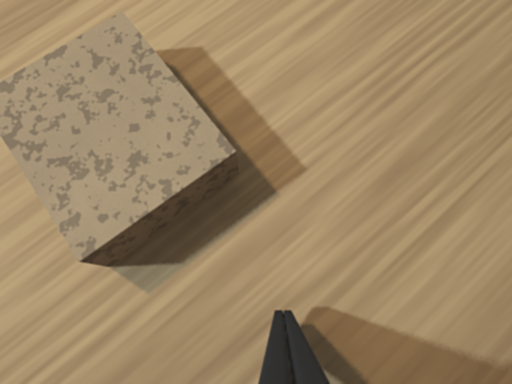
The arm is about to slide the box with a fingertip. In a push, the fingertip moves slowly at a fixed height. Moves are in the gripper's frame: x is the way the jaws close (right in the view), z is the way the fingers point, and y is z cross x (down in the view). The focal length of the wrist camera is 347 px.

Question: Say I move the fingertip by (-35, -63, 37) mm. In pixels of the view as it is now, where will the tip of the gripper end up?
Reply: (192, 138)

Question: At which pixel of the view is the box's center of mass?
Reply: (115, 137)

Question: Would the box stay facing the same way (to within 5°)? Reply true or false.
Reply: false
